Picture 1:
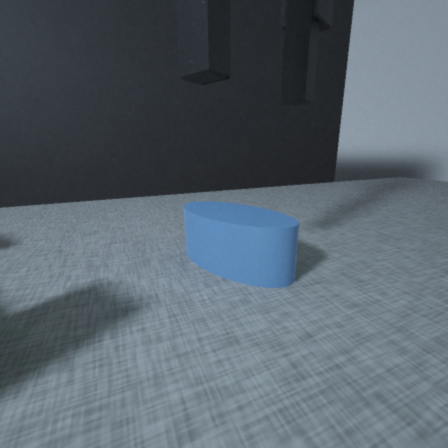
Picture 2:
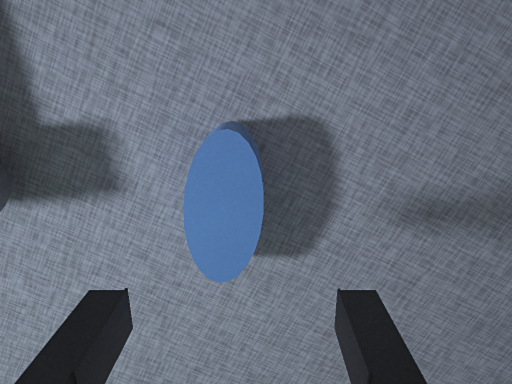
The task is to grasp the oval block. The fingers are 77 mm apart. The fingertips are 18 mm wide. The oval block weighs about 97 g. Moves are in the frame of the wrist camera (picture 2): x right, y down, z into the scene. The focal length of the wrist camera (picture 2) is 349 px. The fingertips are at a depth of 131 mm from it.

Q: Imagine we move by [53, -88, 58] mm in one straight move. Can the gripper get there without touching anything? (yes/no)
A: no
